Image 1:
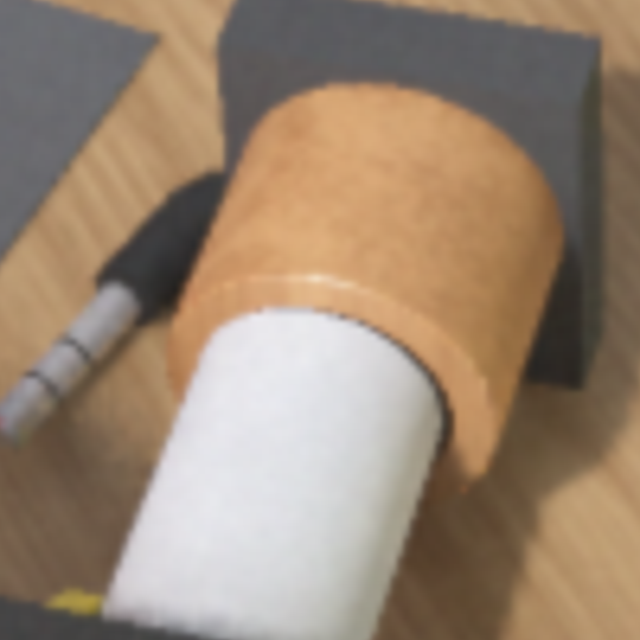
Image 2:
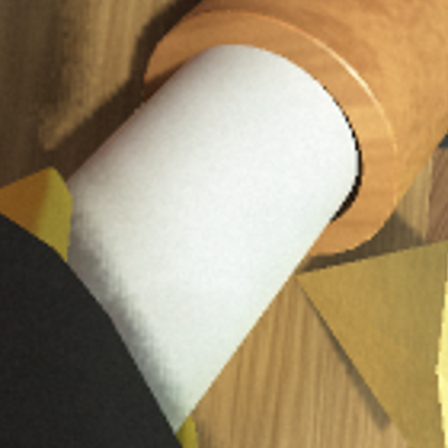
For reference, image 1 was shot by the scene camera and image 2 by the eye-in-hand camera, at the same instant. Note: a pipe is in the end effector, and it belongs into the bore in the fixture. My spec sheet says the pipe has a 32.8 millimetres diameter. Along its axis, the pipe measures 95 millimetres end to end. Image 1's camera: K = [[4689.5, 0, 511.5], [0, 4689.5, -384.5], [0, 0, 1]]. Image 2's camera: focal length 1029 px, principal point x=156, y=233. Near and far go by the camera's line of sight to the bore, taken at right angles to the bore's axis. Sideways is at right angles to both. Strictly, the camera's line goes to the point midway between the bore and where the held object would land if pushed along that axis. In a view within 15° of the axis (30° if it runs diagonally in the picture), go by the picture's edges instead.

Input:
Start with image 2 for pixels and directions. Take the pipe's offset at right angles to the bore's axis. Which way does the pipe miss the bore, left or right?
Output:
left
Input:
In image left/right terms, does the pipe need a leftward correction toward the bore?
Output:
No
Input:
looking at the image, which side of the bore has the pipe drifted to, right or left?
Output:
left
